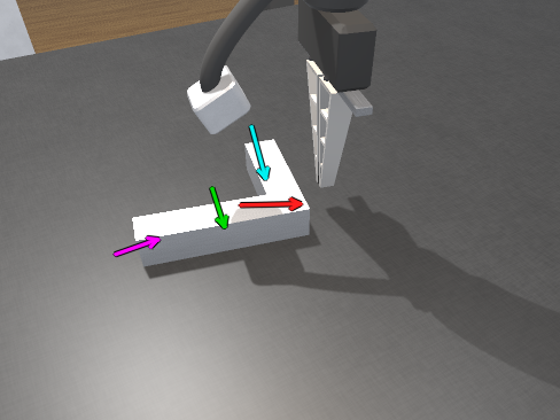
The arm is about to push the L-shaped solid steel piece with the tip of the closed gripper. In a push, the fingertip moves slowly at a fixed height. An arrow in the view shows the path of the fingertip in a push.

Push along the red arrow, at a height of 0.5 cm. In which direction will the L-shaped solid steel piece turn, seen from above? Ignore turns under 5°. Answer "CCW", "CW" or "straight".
CW
